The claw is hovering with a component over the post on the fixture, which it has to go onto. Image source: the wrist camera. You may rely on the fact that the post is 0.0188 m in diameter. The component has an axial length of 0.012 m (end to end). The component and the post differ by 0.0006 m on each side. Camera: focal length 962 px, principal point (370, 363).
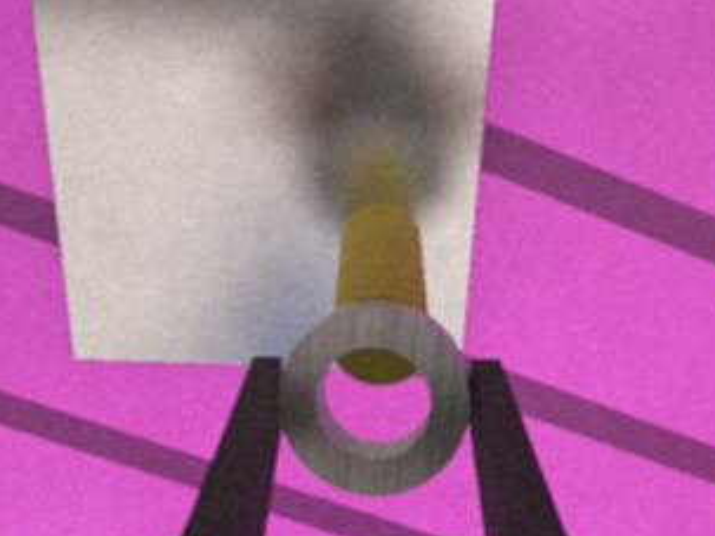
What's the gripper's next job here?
Tilt the component's rear end 5° to the right and 17° further from the camera, pivoting on its leading end. Move the component 7.4 mm nearer to the camera. Then slide it straight on.
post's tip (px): (380, 341)
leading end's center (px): (379, 389)
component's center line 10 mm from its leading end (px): (373, 402)
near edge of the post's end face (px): (380, 295)
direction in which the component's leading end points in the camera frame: [0.10, -0.19, 0.98]
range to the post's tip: 17.9 cm
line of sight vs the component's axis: 14°
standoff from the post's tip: 5.1 mm
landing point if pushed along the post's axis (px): (379, 376)
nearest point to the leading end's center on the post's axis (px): (380, 354)
